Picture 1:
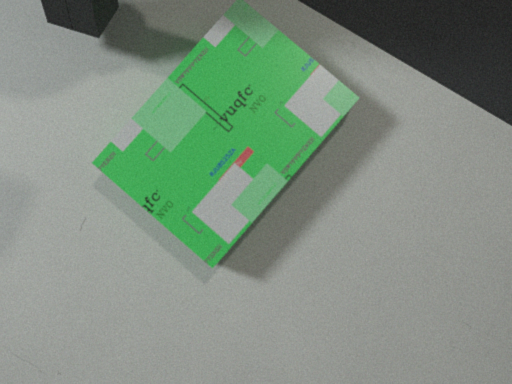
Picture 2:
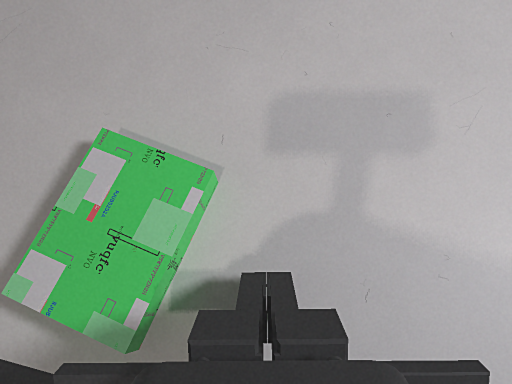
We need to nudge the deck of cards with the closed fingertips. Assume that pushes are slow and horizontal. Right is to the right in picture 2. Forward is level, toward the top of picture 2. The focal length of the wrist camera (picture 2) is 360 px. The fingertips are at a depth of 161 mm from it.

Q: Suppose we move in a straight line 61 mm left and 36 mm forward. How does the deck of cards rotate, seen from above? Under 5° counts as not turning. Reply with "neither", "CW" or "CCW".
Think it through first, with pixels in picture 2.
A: The push goes from (266, 292) to (139, 215).
In picture 2, it goes mostly left.
The center of mass is at (119, 233).
The push's line passes above the center of mass.
Pushing left, above the center of mass, turns it counterclockwise.
Answer: CCW
